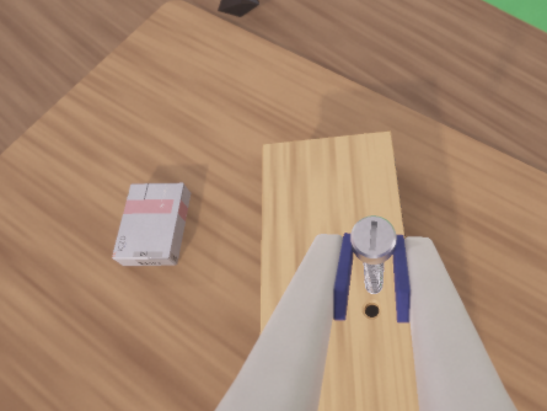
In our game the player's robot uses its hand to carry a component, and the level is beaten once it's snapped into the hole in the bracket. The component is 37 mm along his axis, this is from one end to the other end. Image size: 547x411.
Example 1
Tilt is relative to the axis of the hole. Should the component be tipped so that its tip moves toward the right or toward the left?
Its tip should move toward the right.
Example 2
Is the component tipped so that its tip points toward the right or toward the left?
Its tip points toward the left.
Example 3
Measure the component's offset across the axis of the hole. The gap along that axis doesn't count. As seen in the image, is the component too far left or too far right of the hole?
Too far right
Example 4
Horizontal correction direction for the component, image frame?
left
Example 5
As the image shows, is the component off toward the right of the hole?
Yes
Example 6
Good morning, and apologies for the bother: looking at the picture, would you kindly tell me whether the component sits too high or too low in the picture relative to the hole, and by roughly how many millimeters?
Too low, by 4.3 mm
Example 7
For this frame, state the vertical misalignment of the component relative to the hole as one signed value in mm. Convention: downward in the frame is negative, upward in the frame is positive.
-4.3 mm
